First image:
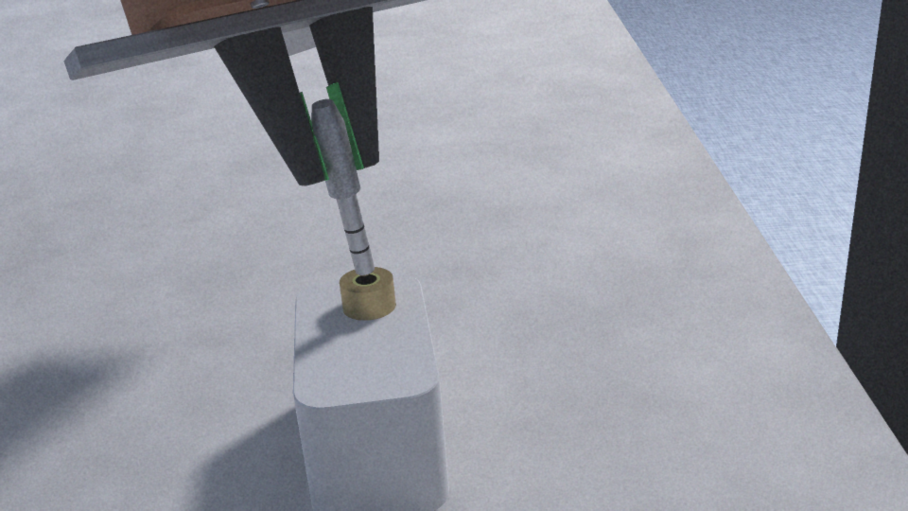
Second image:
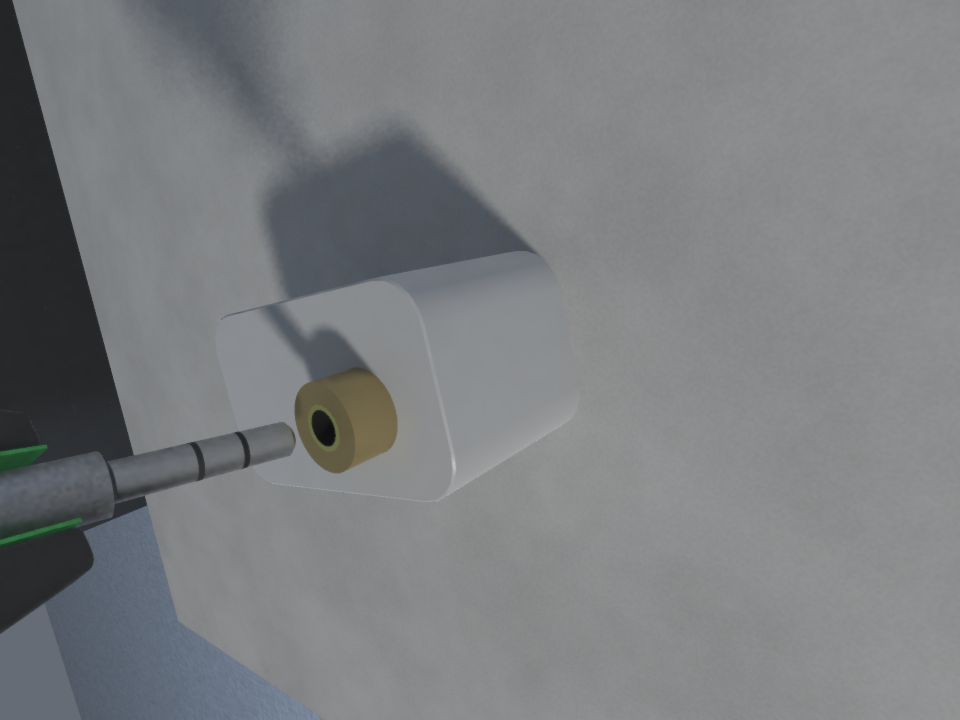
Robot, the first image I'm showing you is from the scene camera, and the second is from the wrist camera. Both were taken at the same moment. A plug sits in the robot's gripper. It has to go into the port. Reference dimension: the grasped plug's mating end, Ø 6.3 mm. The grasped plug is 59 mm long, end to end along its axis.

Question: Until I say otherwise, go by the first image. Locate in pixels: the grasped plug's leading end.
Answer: (365, 272)
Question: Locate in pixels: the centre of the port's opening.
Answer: (366, 279)
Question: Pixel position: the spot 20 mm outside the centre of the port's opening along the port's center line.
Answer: (359, 224)
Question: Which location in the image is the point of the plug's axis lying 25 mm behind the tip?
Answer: (348, 204)
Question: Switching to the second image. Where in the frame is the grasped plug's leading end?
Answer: (289, 437)
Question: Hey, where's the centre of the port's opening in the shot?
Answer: (323, 428)
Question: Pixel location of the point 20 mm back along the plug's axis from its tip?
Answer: (174, 466)
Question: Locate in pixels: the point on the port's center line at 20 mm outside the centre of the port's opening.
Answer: (220, 469)
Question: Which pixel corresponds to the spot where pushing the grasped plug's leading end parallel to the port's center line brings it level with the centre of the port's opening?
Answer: (311, 429)
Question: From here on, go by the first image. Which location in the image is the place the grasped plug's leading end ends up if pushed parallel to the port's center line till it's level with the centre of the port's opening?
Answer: (367, 285)
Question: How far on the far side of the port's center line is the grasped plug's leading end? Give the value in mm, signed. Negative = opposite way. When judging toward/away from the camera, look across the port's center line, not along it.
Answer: -3.9
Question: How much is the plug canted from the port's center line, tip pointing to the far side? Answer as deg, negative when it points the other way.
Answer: 3.6
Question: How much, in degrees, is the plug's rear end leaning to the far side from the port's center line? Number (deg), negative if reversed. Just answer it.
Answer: -3.6
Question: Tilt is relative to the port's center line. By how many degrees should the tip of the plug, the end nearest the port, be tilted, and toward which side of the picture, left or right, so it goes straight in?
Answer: 6.4° to the left
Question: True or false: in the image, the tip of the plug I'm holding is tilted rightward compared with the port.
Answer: True
